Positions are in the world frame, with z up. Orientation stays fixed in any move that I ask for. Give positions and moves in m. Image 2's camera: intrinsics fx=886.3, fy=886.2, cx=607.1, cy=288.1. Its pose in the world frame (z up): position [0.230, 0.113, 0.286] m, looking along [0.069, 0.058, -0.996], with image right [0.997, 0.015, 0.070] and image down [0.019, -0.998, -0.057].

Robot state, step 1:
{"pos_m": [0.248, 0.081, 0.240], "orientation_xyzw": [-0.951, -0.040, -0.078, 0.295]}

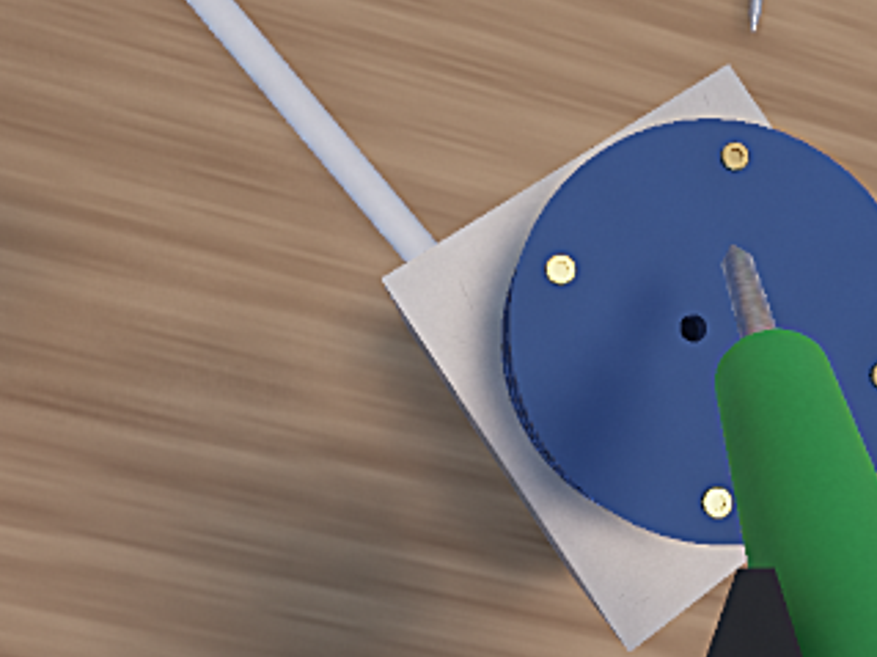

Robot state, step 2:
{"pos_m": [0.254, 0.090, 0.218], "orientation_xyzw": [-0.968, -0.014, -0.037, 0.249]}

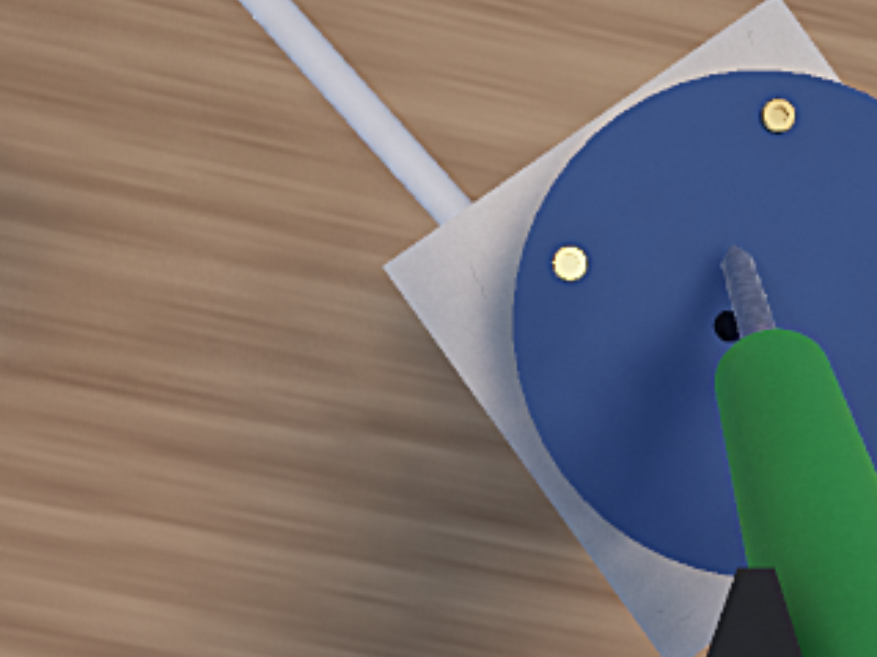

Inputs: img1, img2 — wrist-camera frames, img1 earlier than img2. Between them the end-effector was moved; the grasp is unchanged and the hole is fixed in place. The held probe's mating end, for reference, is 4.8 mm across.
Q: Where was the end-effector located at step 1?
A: [0.248, 0.081, 0.240]
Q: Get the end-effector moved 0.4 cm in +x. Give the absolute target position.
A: [0.258, 0.090, 0.218]
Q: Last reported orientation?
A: [-0.968, -0.014, -0.037, 0.249]
